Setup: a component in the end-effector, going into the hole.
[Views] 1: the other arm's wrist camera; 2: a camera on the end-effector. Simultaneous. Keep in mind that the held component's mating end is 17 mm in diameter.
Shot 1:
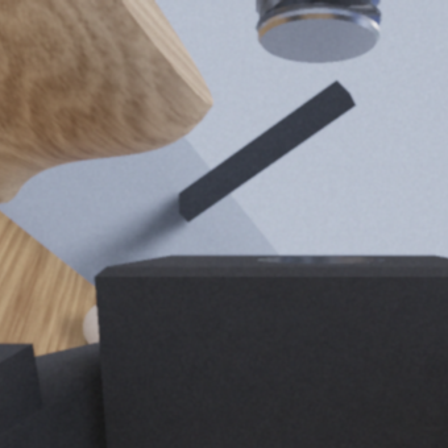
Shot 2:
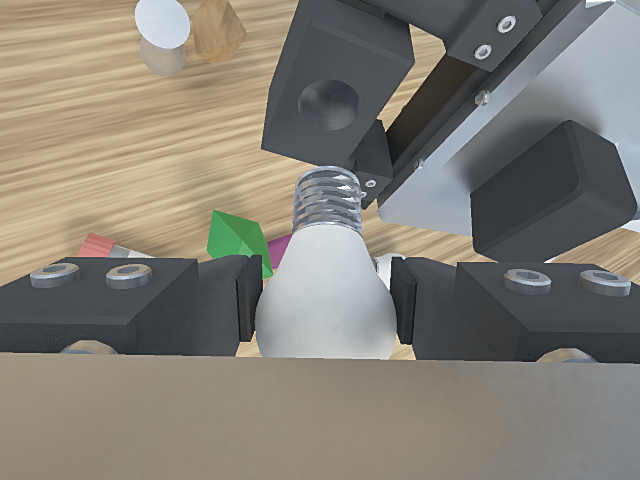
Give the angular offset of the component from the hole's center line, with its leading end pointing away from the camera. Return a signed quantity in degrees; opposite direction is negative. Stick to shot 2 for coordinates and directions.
0
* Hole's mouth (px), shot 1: (320, 259)
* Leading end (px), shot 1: (318, 43)
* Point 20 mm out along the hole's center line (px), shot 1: (321, 113)
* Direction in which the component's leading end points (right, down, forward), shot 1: [0.00, 0.98, 0.18]
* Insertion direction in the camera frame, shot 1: [0.00, 0.98, 0.17]
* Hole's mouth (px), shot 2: (329, 106)
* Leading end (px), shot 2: (327, 185)
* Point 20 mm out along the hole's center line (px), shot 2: (328, 158)
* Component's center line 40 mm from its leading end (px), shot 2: (325, 343)
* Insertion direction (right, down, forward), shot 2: [0.03, -0.87, 0.50]
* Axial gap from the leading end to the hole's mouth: 0.029 m
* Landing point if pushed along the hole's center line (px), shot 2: (329, 108)
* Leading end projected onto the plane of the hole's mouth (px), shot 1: (317, 259)

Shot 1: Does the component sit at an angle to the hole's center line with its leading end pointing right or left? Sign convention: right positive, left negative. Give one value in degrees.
0
